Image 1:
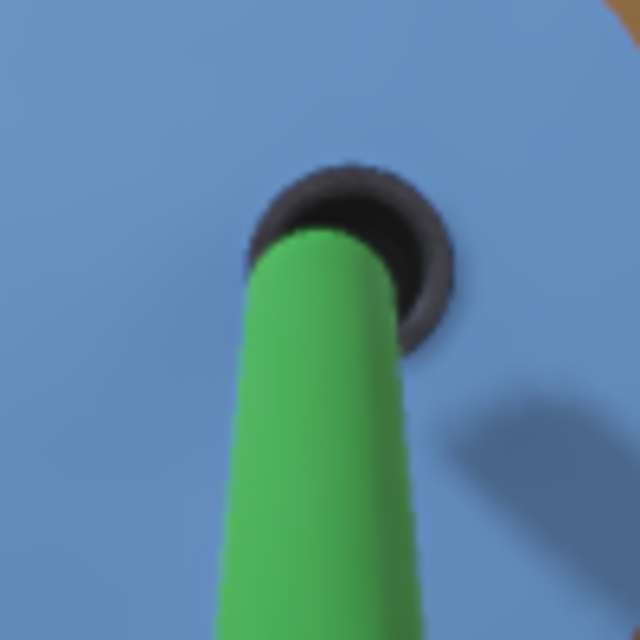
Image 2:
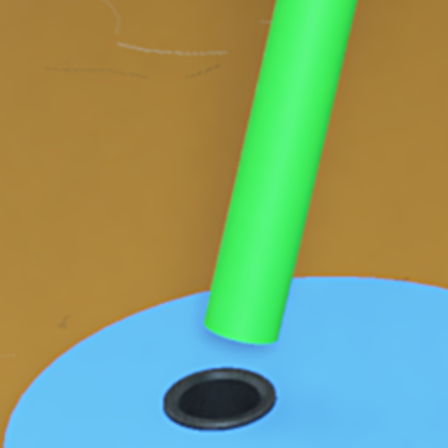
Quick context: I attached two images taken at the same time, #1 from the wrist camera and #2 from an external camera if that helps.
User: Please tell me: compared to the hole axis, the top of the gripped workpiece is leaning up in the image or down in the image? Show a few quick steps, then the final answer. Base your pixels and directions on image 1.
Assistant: Tip at (319, 301)
50 mm back along its center line: (319, 592)
If it were straight, that would be at (311, 255)
The difference has a component of 337.8 px down in the image
At about 18.22 px/mm, that's 337.8 / 18.22 = 18.5 mm
Its top leans asin(18.5 / 50) = 22° that way, so its tip points up in the image
Answer: Down
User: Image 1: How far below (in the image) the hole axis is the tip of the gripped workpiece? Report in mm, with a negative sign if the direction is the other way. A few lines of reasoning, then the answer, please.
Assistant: Tip at (319, 301), hole at (350, 267)
Gap along the axis ≈ 10.6 mm
Pushed straight in, it lands at (321, 307)
Its miss has a component of 40.5 px down in the image
Scale that way ≈ 12.35 px/mm
Offset = 40.5 / 12.35 = 3.3 mm
Answer: +3.3
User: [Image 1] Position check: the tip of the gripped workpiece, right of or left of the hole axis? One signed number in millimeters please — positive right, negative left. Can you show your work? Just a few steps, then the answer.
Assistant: Tip at (319, 301), hole at (350, 267)
Gap along the axis ≈ 10.6 mm
Pushed straight in, it lands at (321, 307)
Its miss has a component of 29.8 px left
Scale that way ≈ 12.38 px/mm
Offset = 29.8 / 12.38 = 2.4 mm
Answer: -2.4
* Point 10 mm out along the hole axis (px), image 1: (351, 258)
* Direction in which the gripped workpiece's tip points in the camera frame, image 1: [0.00, -0.25, 0.97]
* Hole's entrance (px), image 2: (219, 394)
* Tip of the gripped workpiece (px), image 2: (240, 330)
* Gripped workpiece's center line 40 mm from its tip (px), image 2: (301, 67)
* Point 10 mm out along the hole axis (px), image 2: (213, 336)
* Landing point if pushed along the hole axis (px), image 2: (246, 392)
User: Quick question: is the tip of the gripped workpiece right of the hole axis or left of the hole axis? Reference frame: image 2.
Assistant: Right
